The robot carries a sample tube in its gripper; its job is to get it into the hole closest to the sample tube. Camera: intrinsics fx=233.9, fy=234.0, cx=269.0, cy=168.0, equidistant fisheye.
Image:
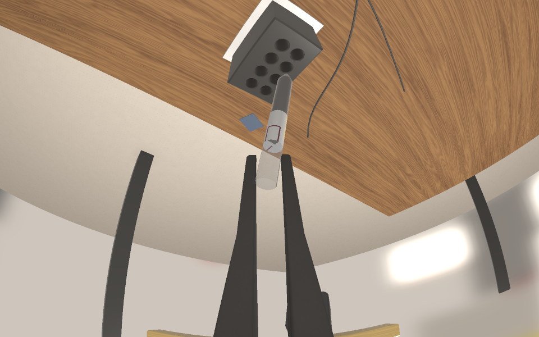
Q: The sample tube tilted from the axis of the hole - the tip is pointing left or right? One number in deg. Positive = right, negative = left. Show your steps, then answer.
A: Tip at (286, 75)
50 mm back along its center line: (278, 115)
If it were straight, that would be at (292, 116)
The difference has a component of 13.1 px left
At about 1.54 px/mm, that's 13.1 / 1.54 = 8.5 mm
Its tail end leans asin(8.5 / 50) = 10° that way, so its tip points right
Answer: 10
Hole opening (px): (282, 45)
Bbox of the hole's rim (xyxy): [275, 39, 289, 51]
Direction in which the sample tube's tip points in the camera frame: [0.15, -0.81, 0.56]
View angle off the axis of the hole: 26°
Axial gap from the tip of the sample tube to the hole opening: 52.5 mm
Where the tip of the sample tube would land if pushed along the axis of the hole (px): (282, 47)
